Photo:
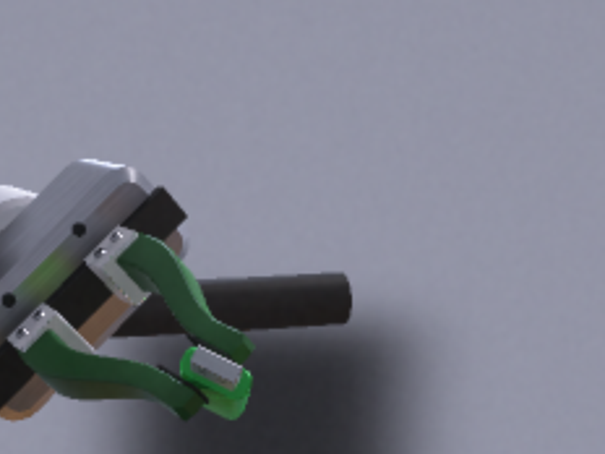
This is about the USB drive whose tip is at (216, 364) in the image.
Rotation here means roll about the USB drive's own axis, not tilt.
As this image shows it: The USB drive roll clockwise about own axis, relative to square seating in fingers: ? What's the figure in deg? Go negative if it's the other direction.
-15.6
